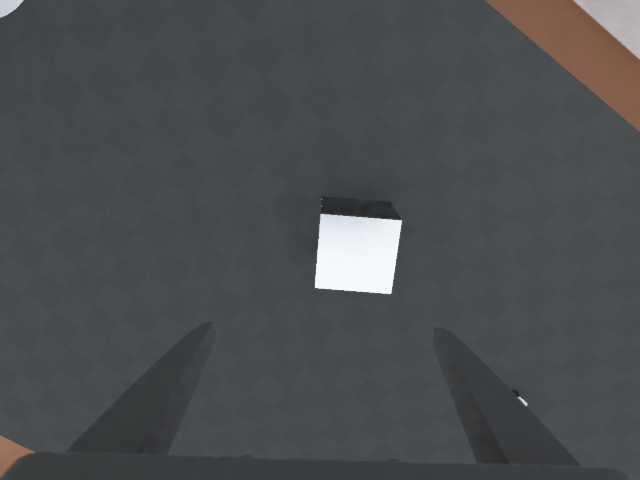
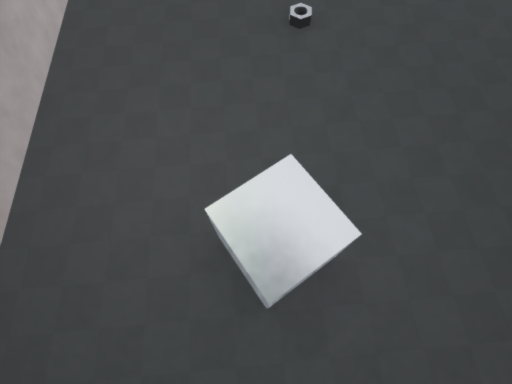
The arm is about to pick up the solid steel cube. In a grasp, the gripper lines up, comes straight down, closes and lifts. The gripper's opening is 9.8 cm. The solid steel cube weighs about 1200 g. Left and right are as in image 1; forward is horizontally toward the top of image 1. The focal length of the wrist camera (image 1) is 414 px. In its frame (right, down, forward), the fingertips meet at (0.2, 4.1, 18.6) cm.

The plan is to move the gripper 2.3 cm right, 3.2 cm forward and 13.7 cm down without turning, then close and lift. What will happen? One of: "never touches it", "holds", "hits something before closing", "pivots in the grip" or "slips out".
slips out

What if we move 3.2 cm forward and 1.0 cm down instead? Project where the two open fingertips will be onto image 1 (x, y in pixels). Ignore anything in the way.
(215, 254) and (434, 259)

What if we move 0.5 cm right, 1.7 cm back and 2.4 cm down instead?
(239, 333) and (429, 338)
